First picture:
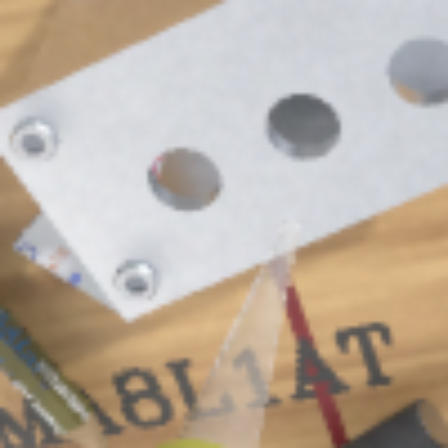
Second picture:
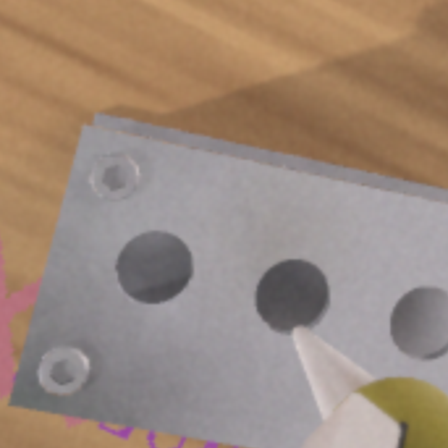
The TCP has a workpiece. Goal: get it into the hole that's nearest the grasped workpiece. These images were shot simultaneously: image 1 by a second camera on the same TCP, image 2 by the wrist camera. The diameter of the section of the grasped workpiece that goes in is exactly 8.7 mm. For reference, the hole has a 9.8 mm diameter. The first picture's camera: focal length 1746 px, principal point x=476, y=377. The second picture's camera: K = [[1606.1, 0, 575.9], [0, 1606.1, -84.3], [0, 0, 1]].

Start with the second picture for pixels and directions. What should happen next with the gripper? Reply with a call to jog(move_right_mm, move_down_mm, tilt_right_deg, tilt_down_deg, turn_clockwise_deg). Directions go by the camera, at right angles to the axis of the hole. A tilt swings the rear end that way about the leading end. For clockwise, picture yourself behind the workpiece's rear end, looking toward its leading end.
jog(1.4, -0.4, -4, -3, 0)
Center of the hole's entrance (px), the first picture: x=303, y=127
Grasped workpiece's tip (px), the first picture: x=292, y=226
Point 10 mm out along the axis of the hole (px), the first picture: x=296, y=166
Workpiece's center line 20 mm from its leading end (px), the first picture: x=258, y=324
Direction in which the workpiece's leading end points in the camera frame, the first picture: [0.10, -0.60, 0.79]
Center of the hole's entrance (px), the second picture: x=293, y=296
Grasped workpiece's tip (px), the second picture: x=299, y=333
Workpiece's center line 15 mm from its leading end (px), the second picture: x=323, y=364
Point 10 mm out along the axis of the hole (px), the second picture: x=299, y=308
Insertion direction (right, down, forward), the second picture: [-0.25, 0.09, 0.96]
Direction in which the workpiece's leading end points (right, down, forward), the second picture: [-0.33, 0.02, 0.94]
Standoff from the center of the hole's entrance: 26.0 mm
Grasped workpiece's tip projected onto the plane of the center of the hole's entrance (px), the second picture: x=281, y=300
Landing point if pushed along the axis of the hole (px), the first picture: x=309, y=119
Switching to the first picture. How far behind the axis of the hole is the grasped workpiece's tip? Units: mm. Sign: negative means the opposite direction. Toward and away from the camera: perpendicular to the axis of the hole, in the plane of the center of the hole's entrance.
-1.4
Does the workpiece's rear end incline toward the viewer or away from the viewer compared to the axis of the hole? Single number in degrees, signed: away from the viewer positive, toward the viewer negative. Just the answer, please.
1
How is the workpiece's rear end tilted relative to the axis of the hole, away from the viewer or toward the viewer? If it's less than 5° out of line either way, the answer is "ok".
ok
